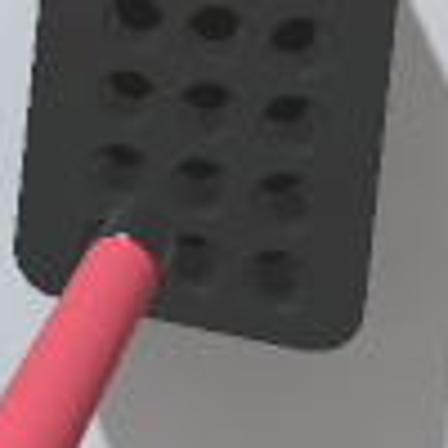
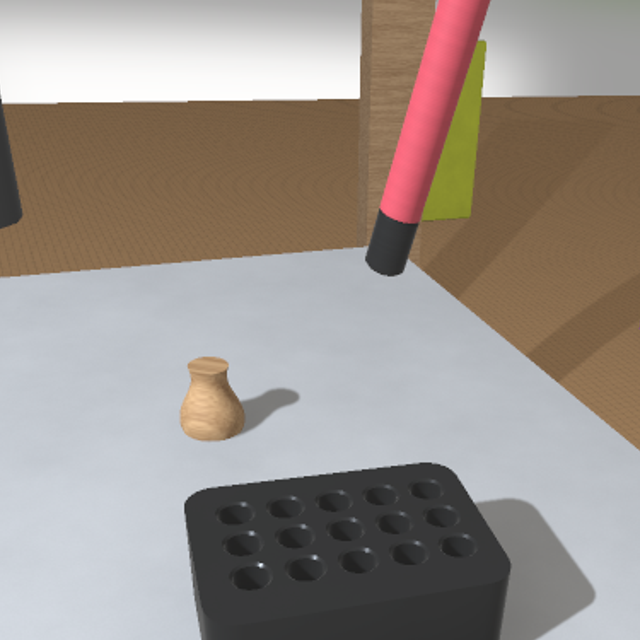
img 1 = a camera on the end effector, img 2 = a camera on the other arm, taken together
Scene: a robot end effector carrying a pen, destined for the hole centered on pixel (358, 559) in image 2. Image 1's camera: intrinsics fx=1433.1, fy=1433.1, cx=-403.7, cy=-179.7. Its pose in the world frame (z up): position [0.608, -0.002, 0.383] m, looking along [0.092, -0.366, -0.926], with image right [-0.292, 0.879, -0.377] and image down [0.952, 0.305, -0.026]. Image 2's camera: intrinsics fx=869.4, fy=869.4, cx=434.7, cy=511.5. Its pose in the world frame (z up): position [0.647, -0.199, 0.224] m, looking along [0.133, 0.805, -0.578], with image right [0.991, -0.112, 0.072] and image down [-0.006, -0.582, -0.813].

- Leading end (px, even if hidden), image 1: (142, 230)
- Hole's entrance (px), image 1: (127, 98)
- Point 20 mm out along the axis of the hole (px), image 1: (124, 114)
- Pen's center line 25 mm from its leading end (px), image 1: (103, 302)
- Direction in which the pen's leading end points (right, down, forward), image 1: [0.53, -0.16, 0.83]
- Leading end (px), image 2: (383, 267)
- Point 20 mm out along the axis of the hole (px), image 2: (360, 504)
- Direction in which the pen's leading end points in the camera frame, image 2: [-0.31, 0.72, 0.62]
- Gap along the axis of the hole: 86.8 mm
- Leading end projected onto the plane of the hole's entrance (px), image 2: (372, 546)
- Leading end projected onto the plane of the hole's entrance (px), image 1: (152, 131)

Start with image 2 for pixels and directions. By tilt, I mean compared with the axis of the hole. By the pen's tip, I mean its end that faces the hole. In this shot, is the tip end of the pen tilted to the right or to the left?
It's tilted to the left.

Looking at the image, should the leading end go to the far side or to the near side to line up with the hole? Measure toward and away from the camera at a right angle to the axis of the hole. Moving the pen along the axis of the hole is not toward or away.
Near side

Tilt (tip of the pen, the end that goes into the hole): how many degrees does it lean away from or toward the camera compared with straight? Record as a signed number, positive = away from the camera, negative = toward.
6°

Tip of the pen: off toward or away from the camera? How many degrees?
Away, 6°

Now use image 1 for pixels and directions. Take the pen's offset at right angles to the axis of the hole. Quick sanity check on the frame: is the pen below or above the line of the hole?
Below
